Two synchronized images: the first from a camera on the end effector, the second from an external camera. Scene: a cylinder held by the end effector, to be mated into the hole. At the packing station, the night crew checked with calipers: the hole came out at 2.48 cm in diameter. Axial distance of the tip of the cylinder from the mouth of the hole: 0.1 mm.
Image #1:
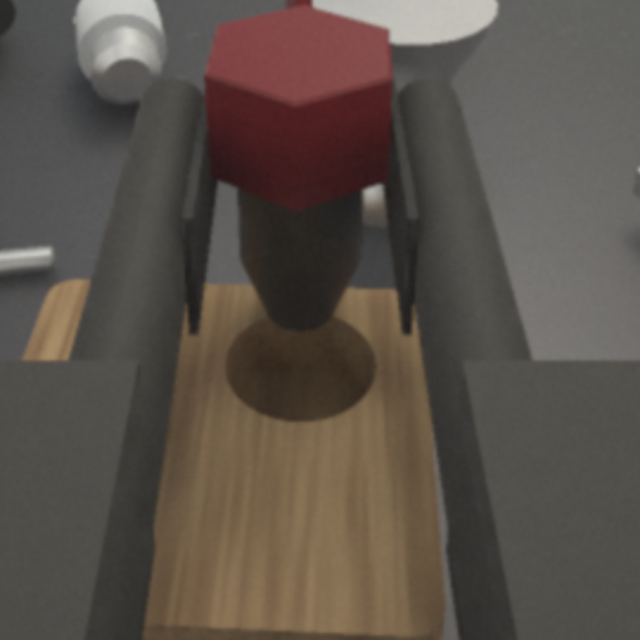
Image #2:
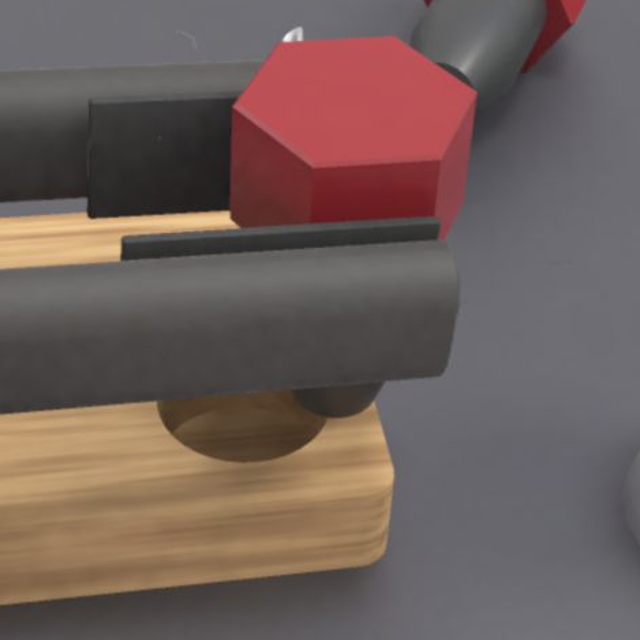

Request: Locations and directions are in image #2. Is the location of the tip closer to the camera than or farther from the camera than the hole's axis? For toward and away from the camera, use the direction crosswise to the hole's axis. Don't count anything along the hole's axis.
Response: Farther
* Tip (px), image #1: [300, 306]
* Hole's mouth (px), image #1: [300, 363]
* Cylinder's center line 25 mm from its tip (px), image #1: [300, 190]
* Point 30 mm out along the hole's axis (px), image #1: [300, 216]
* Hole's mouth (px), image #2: [244, 400]
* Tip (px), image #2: [334, 388]
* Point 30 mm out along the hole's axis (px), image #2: [249, 237]
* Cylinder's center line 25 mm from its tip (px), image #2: [344, 255]
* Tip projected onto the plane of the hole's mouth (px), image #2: [334, 389]
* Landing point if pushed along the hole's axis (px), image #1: [300, 307]
